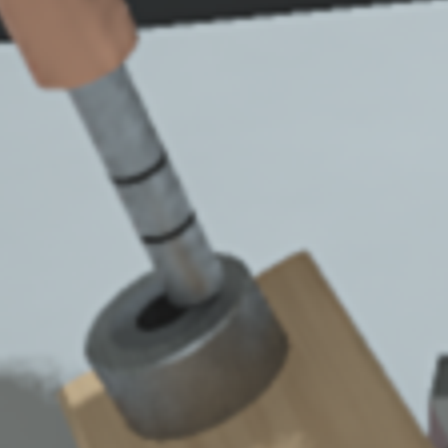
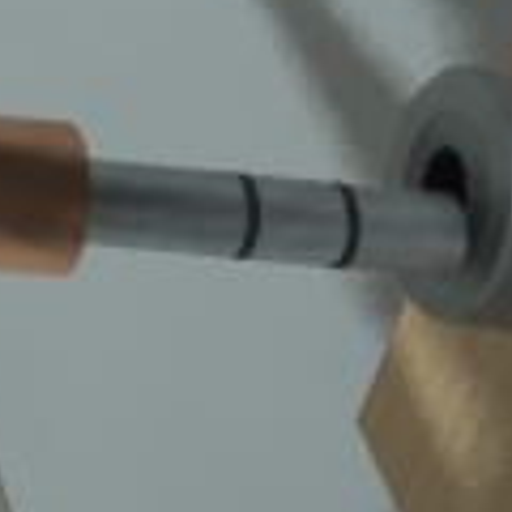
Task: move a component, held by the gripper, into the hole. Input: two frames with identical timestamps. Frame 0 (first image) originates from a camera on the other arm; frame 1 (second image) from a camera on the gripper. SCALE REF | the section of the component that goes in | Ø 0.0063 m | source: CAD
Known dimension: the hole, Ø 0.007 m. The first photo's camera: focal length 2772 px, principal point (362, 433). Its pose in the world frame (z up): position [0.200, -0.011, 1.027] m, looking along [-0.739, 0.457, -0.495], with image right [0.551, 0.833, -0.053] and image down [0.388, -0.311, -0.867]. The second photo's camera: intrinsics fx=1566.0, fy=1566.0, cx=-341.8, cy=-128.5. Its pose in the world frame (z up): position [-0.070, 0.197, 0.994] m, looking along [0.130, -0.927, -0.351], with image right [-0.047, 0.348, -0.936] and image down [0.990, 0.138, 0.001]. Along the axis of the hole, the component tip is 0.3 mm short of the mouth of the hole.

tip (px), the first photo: (200, 293)
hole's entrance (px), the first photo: (164, 310)
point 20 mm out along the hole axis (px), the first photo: (75, 161)
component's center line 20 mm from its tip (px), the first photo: (125, 139)
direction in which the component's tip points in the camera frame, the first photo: [0.34, 0.75, 0.56]
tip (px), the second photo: (455, 236)
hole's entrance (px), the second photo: (443, 190)
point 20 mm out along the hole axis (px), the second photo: (188, 148)
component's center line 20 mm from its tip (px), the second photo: (195, 211)
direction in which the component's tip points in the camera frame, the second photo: [0.99, 0.11, 0.05]
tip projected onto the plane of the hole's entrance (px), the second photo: (459, 237)
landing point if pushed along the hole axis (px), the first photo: (201, 296)
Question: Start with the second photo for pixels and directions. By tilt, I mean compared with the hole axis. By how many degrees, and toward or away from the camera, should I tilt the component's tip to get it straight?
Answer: 3 degrees, toward the camera.
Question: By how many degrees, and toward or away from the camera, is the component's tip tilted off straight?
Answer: 3 degrees, away from the camera.
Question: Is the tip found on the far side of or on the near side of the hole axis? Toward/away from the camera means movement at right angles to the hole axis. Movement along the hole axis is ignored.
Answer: near side
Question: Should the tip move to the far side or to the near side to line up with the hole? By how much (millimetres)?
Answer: 2.8 mm to the far side
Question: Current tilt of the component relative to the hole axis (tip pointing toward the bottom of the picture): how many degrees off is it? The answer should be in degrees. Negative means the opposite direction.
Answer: -4
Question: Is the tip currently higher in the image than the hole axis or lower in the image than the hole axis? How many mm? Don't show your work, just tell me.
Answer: 3.3 mm lower
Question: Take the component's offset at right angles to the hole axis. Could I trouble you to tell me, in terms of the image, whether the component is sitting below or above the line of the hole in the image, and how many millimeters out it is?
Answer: Below, 3.3 mm
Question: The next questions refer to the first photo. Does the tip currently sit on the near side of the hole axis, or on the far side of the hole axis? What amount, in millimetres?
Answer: 1.5 mm to the near side
